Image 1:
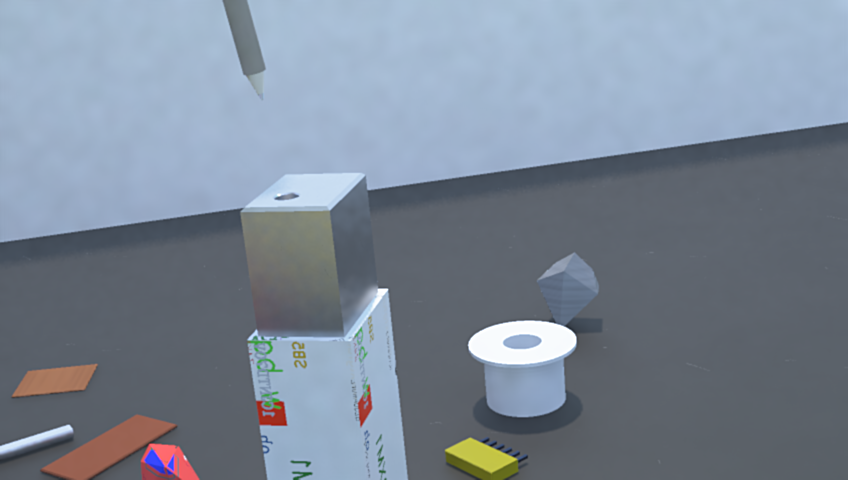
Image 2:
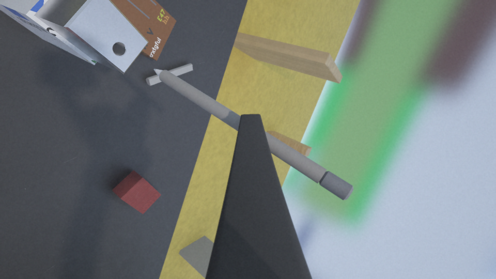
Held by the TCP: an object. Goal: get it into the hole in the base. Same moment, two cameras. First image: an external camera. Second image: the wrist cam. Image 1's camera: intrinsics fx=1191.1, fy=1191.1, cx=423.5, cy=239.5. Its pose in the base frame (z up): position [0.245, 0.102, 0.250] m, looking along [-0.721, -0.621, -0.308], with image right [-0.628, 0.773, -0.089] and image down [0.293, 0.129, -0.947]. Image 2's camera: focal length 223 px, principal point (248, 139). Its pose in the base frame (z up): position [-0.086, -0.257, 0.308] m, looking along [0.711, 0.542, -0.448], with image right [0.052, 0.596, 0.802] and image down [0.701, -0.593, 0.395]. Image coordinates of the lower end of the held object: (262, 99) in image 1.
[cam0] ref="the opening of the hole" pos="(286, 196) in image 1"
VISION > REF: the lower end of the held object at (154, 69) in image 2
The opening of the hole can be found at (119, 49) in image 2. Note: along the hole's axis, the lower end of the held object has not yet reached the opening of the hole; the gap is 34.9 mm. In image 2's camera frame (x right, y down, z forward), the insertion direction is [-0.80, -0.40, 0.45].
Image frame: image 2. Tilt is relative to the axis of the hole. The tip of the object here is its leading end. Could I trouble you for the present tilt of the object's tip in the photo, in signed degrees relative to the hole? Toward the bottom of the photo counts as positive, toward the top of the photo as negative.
-8°

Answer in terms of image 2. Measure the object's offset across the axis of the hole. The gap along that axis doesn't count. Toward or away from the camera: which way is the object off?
Away from the camera

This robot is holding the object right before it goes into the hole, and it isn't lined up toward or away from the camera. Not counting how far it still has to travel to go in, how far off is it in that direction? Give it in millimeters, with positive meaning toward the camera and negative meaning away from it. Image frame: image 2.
-4 mm

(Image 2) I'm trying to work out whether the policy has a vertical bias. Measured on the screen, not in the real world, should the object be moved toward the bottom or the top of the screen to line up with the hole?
Top

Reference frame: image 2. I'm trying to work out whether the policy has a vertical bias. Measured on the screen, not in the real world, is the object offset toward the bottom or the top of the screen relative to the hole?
Bottom

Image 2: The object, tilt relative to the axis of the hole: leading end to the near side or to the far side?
Near side

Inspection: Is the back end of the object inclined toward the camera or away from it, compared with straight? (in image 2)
The back end is inclined 5° away from the camera.
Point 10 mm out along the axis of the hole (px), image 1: (282, 168)
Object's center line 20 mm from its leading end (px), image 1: (246, 41)
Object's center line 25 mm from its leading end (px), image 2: (180, 86)
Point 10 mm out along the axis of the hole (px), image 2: (127, 52)
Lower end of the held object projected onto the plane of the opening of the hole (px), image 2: (124, 56)
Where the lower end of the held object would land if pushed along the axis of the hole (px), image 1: (275, 201)
